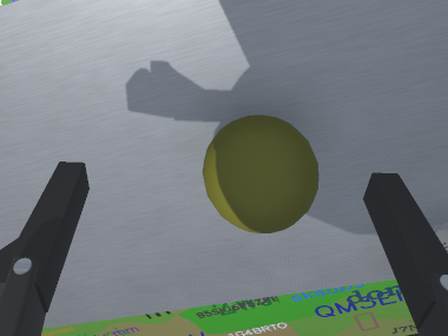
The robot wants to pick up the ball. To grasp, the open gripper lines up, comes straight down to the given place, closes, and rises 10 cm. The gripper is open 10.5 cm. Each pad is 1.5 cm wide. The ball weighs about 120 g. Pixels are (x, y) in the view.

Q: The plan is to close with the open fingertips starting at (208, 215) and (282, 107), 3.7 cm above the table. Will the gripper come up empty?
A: No
